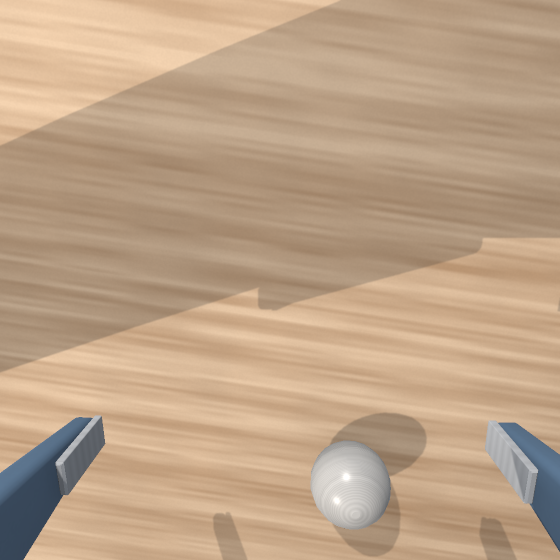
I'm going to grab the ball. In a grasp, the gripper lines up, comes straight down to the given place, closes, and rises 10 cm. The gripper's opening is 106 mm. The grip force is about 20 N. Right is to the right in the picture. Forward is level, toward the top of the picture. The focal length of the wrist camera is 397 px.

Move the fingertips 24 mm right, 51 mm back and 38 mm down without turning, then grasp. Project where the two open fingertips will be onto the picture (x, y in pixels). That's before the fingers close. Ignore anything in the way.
(219, 484) and (486, 489)

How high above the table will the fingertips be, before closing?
18 mm

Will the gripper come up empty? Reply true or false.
false

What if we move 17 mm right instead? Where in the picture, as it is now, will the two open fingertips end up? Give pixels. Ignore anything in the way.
(164, 430) and (549, 435)

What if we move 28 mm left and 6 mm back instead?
(10, 444) and (381, 449)

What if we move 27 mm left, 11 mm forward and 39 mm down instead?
(79, 338) and (365, 339)

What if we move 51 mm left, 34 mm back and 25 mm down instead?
(8, 467) and (298, 471)

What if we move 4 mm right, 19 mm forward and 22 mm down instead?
(142, 335) and (473, 337)
